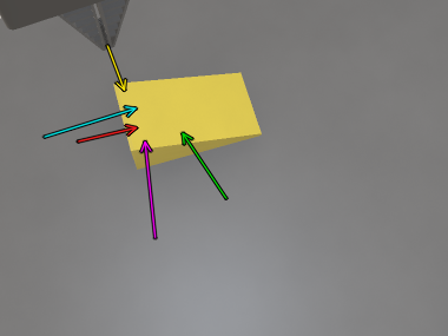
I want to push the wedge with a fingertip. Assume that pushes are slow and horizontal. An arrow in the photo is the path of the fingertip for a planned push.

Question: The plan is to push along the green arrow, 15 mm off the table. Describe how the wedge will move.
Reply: It slides along with almost no turn.

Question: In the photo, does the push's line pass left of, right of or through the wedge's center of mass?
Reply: Through it

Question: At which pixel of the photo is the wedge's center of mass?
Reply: (172, 118)

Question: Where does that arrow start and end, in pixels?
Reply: From (226, 198) to (182, 133)
